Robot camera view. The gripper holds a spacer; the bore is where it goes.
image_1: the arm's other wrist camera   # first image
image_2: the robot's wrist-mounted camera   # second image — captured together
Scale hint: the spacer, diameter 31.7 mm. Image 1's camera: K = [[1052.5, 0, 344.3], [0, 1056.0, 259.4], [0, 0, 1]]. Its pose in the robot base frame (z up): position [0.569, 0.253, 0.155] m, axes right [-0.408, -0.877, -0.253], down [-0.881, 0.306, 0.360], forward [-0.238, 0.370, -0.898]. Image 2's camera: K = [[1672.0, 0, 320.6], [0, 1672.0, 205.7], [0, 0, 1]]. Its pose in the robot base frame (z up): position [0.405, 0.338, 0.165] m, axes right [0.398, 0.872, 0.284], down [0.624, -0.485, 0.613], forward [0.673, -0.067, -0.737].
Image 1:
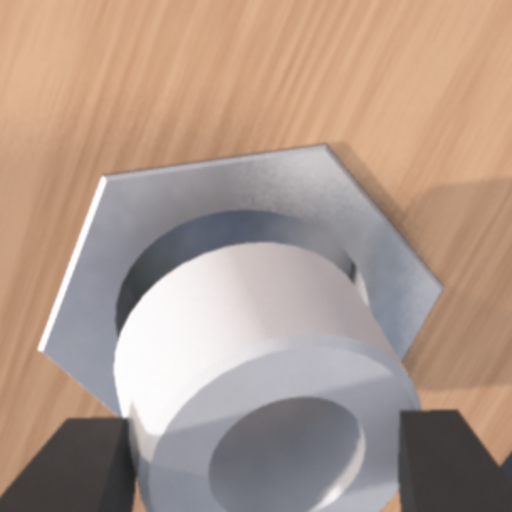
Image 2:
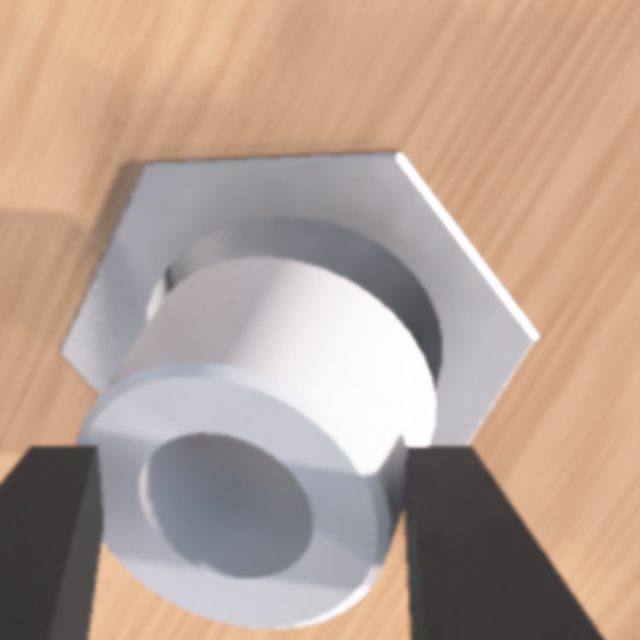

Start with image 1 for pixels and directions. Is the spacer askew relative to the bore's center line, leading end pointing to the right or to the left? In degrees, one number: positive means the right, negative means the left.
-11
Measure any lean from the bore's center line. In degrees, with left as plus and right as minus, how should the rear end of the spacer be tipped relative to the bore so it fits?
+11°
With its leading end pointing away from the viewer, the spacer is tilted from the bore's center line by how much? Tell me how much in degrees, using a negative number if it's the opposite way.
0
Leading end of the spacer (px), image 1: [246, 355]
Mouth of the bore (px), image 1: [243, 320]
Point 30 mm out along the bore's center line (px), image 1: [255, 485]
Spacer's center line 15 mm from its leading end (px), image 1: [277, 433]
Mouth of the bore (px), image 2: [293, 345]
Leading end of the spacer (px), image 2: [286, 387]
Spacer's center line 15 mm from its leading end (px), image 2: [241, 476]
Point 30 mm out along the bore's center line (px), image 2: [259, 528]
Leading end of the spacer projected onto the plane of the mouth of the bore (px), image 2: [293, 346]
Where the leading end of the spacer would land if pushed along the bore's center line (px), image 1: [243, 319]
